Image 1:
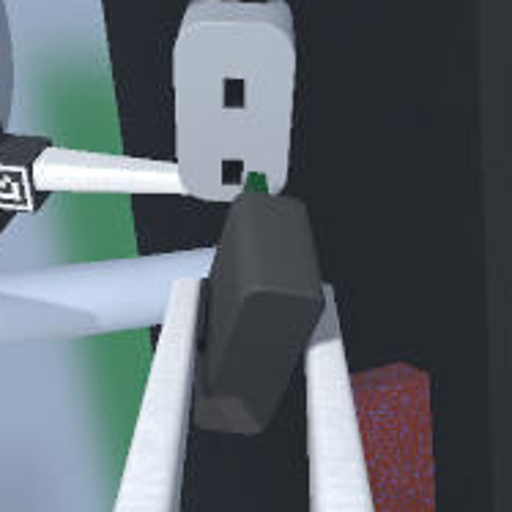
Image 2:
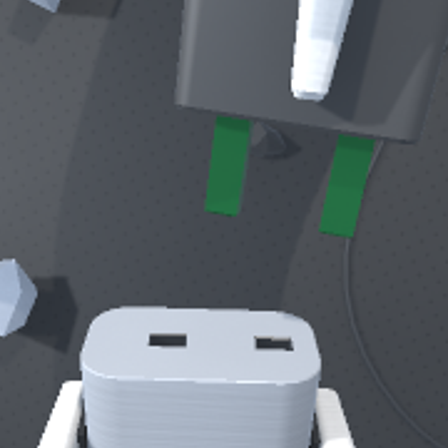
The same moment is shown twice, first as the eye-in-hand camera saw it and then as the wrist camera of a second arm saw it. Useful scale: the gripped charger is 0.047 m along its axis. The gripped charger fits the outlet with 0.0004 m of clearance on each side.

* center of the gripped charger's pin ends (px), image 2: (278, 223)
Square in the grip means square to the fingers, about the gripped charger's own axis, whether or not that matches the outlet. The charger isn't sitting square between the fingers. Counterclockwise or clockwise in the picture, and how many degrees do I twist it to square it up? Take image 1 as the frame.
Counterclockwise, 15°
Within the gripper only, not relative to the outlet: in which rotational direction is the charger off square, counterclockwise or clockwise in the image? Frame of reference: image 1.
Clockwise
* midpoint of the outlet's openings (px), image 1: (233, 134)
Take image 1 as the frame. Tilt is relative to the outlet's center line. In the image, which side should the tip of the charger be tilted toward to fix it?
Right
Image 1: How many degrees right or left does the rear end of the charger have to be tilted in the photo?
6° left.
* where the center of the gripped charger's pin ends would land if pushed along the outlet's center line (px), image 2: (267, 335)
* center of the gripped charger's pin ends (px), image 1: (240, 219)
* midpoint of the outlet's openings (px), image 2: (220, 341)
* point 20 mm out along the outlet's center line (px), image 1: (229, 172)
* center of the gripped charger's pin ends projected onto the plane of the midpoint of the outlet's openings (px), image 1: (243, 169)
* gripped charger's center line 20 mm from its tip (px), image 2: (298, 111)
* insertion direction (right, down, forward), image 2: [-0.02, 0.84, 0.54]
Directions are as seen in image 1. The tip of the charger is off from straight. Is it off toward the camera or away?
toward
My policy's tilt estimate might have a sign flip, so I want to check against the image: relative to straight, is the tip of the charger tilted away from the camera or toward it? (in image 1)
The tip is tilted toward the camera.
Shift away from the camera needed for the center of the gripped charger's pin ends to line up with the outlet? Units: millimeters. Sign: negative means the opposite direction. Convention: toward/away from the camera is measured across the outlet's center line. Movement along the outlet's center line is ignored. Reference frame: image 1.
-9.8
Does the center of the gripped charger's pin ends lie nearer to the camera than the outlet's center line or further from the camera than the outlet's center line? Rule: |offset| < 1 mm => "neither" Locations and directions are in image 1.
further
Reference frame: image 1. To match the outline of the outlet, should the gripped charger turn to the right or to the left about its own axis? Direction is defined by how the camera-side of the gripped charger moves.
left
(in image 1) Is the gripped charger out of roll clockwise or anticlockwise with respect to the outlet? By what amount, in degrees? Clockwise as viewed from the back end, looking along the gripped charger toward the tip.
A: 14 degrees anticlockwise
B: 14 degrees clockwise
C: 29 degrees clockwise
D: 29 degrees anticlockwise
B
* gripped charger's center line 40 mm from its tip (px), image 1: (252, 343)
